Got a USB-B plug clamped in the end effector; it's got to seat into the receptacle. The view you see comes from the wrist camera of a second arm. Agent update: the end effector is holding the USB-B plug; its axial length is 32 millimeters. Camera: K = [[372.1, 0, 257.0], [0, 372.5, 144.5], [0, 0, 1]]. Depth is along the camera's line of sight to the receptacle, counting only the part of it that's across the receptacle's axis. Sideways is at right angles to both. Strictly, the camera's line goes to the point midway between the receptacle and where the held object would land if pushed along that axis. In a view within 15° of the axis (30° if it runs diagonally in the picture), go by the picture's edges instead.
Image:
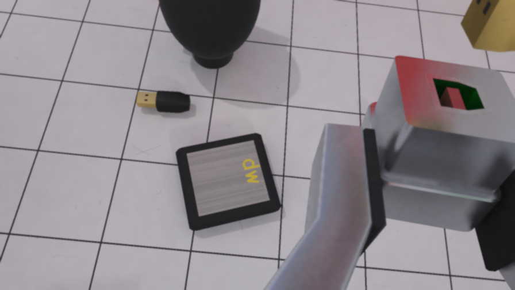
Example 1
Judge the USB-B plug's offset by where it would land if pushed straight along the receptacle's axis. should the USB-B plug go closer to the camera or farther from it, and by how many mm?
closer to the camera, 1 mm

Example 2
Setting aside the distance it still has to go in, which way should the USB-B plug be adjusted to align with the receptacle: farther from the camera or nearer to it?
Nearer

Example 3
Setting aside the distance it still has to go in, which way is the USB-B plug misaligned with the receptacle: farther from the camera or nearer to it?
Farther
